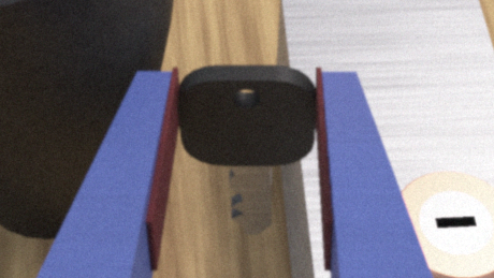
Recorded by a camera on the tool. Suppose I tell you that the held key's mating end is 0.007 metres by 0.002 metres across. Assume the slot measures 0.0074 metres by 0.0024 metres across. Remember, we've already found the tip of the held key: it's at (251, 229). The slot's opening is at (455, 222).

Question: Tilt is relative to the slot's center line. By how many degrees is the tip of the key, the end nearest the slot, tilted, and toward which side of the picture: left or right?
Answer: 2.6° to the right
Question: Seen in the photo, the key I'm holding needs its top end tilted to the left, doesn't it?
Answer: No
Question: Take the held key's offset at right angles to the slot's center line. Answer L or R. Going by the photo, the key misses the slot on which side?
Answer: L
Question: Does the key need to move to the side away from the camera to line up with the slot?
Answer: Yes
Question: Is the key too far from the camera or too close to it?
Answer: Too close to the camera, by 10.5 mm.
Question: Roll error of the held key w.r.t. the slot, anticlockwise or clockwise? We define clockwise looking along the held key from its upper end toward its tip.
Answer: Clockwise
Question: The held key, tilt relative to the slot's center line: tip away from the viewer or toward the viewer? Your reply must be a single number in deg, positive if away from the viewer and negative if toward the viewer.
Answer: -0.9
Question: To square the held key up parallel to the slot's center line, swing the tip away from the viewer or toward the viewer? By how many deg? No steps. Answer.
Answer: Away, 0.9°
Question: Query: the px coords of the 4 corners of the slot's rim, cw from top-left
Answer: (434, 217), (474, 215), (477, 227), (436, 229)
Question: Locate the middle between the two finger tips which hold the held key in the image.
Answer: (247, 89)
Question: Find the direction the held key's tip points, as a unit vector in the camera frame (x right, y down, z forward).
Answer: [0.00, 0.64, 0.77]
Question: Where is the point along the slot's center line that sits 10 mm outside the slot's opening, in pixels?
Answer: (467, 191)
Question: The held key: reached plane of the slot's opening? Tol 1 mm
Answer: Yes
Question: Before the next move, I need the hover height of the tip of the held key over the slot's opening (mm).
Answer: 0.2 mm
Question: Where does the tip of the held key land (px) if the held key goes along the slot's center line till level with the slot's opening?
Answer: (251, 230)
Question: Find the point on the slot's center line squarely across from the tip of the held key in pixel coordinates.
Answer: (456, 221)
